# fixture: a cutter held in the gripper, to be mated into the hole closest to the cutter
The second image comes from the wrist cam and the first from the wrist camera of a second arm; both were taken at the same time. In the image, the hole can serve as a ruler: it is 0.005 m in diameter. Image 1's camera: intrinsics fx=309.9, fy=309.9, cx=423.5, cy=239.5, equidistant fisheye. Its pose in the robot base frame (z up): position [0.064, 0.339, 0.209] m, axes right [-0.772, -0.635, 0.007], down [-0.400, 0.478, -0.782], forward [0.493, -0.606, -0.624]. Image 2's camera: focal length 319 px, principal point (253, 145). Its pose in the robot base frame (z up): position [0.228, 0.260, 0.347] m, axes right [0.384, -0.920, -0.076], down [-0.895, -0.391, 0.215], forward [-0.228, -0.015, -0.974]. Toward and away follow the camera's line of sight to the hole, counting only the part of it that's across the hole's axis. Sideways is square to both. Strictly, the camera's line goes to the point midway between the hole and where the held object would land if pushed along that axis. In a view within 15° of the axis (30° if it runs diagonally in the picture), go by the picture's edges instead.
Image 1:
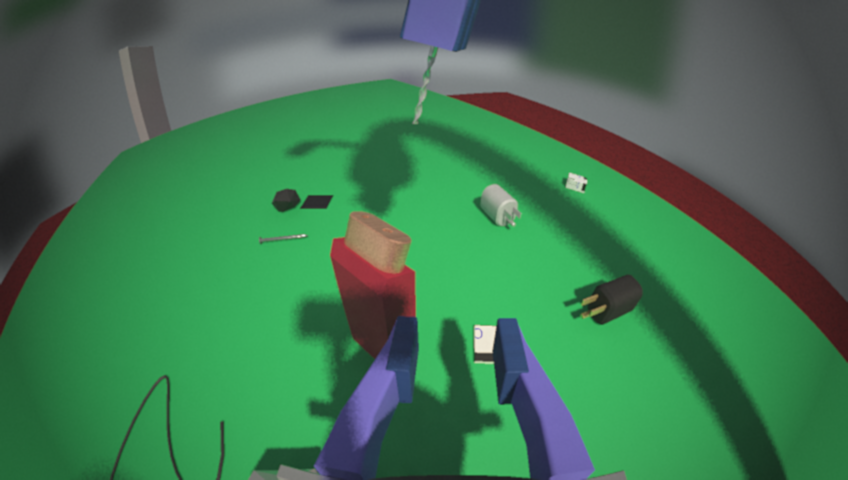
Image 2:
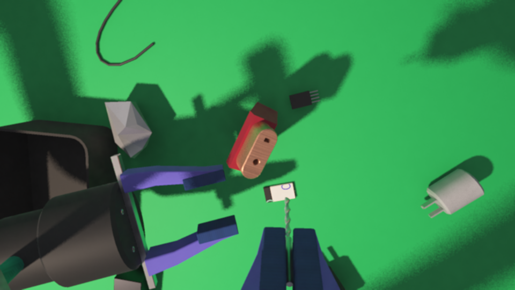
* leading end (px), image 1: (415, 123)
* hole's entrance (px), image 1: (387, 230)
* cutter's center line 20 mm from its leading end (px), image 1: (424, 86)
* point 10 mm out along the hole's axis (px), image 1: (392, 212)
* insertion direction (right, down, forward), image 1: [-0.28, 0.90, 0.33]
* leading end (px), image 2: (287, 198)
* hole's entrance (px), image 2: (256, 162)
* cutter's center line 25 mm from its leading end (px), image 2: (288, 225)
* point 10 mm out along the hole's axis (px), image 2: (260, 167)
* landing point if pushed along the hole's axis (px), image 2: (258, 159)
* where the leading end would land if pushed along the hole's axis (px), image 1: (385, 228)
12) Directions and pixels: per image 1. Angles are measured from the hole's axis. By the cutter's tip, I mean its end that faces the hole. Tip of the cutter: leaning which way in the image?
Right
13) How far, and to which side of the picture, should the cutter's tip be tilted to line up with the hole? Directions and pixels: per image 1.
2° to the left
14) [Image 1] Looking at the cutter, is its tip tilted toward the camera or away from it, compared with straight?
away
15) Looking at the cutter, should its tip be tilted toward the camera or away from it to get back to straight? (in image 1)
toward
